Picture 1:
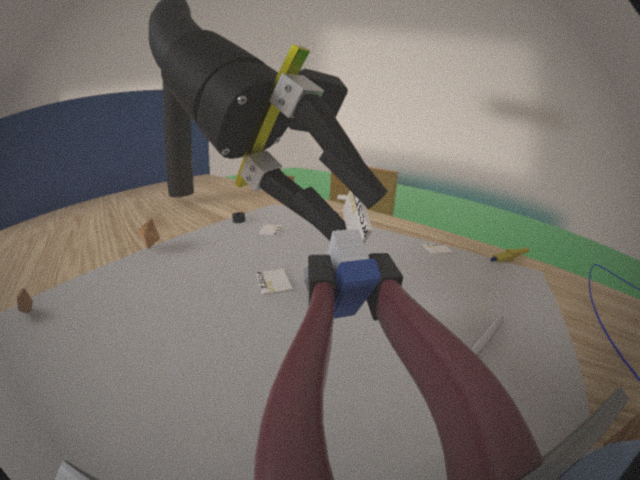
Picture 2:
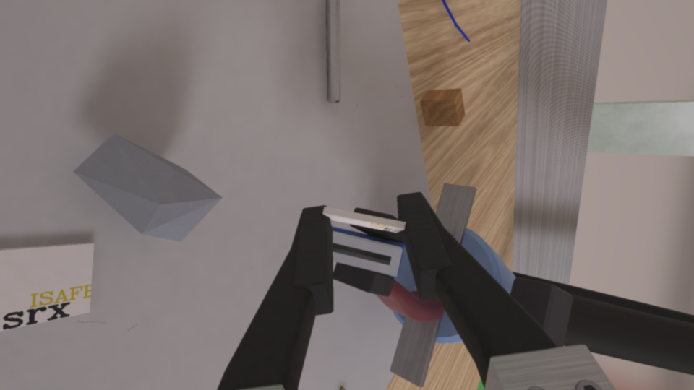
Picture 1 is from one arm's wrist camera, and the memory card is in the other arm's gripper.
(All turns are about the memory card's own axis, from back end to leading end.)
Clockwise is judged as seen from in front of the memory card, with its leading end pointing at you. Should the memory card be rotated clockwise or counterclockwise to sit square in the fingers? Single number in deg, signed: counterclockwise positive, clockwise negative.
-19

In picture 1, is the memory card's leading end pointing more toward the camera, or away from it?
Toward

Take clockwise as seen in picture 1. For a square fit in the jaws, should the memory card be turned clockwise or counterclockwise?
Clockwise

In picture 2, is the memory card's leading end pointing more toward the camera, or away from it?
Away

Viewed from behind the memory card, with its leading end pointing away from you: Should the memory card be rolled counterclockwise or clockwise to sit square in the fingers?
Counterclockwise

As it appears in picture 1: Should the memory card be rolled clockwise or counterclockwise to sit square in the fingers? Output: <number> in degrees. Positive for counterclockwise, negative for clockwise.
-19
